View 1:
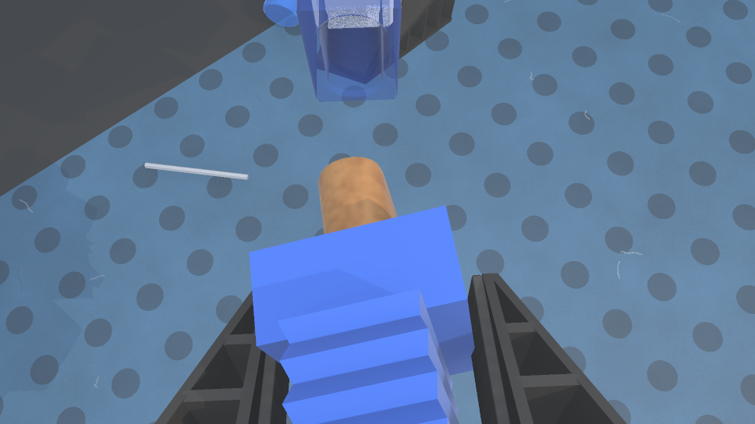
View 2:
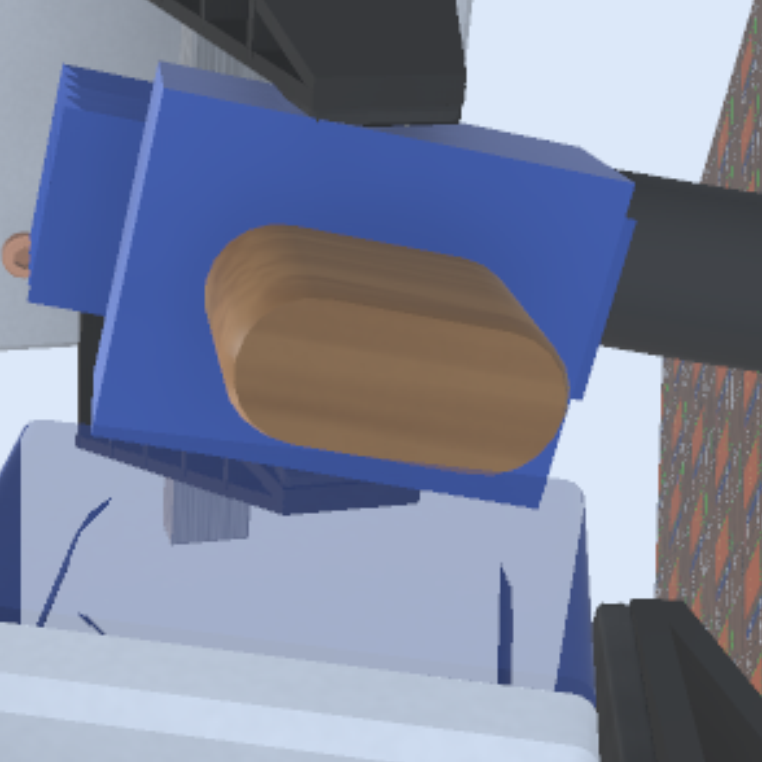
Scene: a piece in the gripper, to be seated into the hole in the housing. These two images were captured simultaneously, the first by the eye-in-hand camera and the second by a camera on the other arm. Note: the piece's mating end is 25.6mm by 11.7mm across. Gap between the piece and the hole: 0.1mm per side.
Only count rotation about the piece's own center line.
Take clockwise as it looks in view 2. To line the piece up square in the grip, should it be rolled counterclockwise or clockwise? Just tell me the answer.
counterclockwise

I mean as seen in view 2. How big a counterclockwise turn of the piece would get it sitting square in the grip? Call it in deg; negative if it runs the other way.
10

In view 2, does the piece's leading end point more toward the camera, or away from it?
toward
